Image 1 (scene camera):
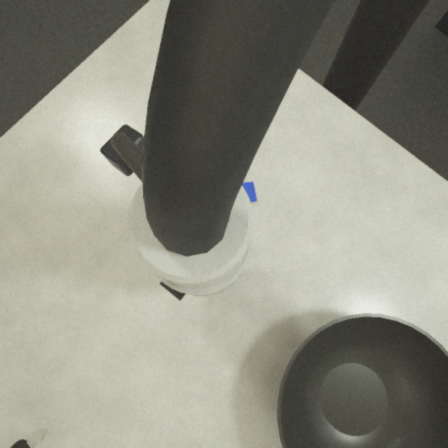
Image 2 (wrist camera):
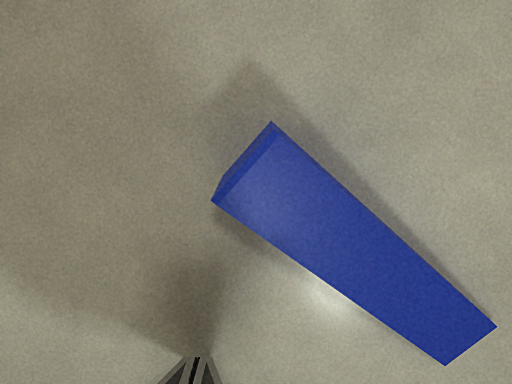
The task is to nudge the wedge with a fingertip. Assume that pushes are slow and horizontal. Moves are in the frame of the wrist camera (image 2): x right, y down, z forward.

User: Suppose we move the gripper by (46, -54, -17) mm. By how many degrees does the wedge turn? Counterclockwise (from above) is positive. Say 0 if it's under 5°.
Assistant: -14
